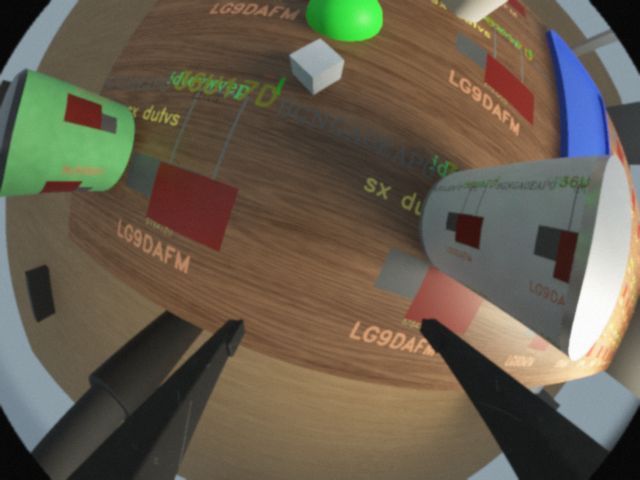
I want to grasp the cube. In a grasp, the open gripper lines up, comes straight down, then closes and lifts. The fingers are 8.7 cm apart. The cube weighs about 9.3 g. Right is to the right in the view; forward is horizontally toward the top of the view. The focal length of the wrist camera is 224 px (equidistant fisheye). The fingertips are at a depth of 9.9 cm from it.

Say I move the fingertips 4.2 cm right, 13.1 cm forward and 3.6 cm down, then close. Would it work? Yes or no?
No

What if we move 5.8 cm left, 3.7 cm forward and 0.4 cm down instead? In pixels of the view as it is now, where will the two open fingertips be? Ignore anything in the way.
[145, 247] and [303, 252]

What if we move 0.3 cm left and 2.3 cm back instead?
[245, 360] and [407, 359]

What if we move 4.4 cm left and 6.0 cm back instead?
[198, 392] and [331, 407]
